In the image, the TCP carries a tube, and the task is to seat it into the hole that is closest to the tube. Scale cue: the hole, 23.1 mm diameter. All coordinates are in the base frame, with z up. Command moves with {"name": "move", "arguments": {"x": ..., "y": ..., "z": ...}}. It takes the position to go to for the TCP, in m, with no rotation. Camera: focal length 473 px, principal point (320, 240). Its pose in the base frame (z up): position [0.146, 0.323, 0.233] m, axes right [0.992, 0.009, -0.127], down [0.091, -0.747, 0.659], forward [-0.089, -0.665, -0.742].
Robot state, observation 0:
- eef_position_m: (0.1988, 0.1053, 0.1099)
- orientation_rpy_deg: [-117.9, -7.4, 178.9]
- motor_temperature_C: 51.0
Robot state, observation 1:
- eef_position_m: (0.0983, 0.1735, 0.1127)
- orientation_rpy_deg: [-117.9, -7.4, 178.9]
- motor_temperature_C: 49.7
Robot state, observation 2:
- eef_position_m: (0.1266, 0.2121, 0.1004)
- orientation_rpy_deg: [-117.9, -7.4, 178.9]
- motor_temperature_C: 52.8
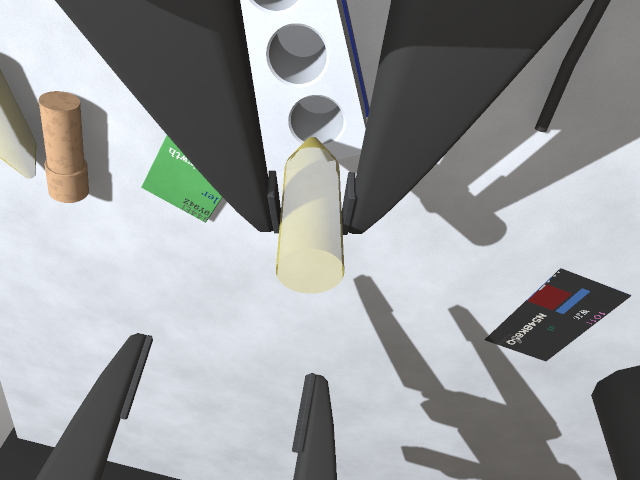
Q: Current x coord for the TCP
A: 0.1266
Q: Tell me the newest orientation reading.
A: [-117.9, -7.4, 178.9]
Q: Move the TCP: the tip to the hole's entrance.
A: {"name": "move", "arguments": {"x": 0.1277, "y": 0.2184, "z": 0.0943}}
